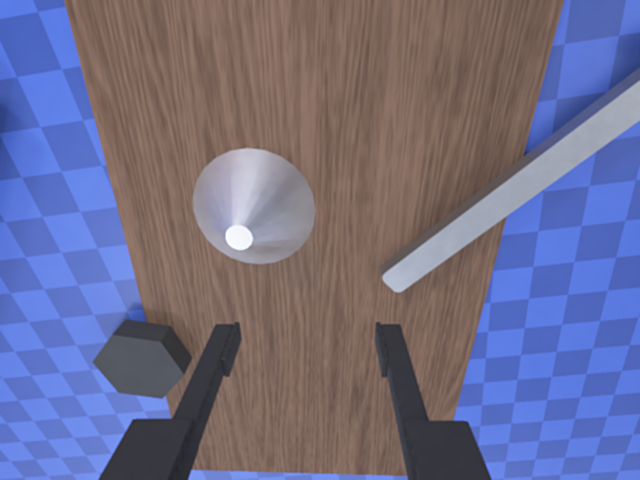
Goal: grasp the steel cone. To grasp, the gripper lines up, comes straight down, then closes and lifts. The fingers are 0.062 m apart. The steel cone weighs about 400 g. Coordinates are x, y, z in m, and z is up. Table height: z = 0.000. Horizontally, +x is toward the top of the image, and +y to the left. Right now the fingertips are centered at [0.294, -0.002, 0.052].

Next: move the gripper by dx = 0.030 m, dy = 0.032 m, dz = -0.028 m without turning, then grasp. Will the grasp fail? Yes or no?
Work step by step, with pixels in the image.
Open fingertips: [184, 245] and [307, 244]
Their height above the table: 0.024 m
Way in: clear.
The fingers overlap it by 0.012 m from their tips.
They meet a corner or a slope.
That's too steep for friction to hold.
Answer: Yes
